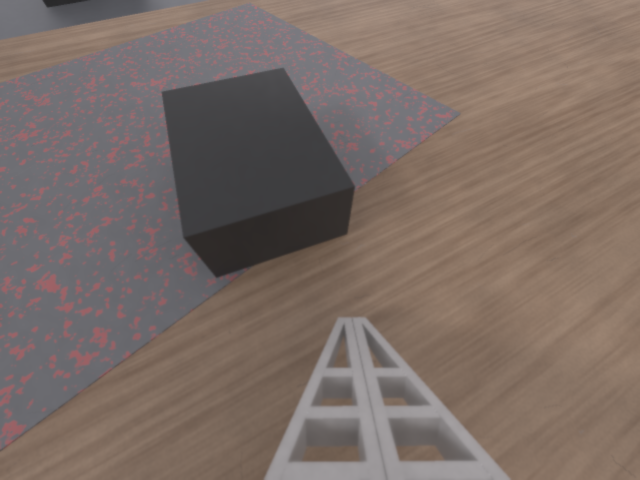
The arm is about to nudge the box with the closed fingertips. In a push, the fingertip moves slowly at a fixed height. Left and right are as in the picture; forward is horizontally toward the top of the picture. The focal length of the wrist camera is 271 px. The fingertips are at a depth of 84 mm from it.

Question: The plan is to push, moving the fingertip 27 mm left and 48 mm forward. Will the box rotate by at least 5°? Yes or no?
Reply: No

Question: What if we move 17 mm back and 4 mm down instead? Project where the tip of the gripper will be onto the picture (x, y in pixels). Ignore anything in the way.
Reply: [353, 384]
